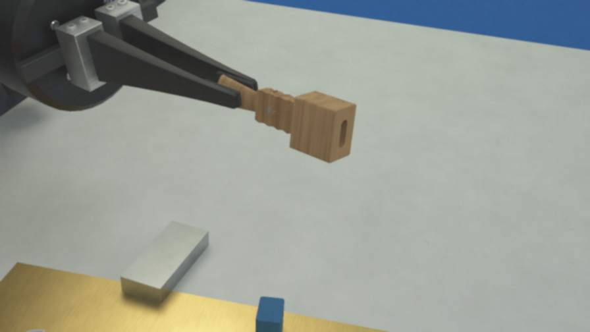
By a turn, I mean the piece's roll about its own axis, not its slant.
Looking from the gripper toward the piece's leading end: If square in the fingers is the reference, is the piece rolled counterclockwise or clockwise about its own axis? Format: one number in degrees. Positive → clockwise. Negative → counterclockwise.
-16
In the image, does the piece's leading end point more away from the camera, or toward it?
toward
